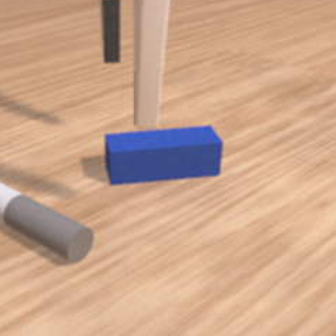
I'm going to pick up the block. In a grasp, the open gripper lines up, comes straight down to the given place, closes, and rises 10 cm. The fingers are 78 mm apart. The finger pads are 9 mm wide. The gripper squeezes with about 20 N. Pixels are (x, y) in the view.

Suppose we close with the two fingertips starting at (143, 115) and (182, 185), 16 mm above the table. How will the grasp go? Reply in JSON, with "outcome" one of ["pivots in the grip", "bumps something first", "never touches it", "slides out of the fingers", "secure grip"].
{"outcome": "secure grip"}
